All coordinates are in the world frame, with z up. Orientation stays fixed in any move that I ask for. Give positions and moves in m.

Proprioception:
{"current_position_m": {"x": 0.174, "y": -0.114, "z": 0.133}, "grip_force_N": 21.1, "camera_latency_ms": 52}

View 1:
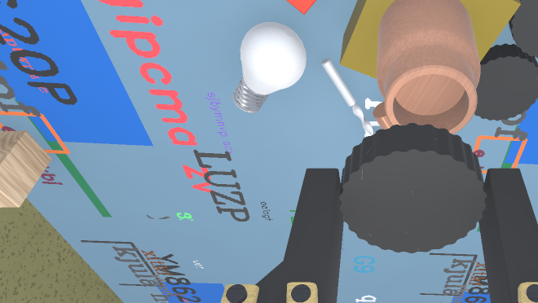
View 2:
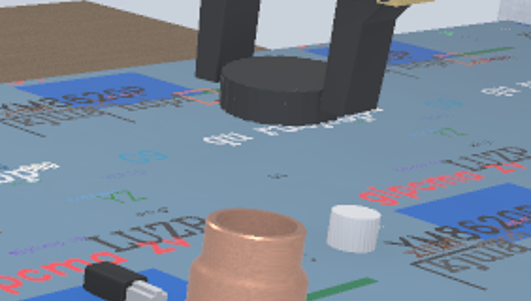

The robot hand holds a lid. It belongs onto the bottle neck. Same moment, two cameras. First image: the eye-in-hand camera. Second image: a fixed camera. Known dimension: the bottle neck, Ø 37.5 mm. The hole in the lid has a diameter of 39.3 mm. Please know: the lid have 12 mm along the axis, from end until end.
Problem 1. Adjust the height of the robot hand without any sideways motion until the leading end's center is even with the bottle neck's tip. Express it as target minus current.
{"x": 0.000, "y": 0.000, "z": -0.047}
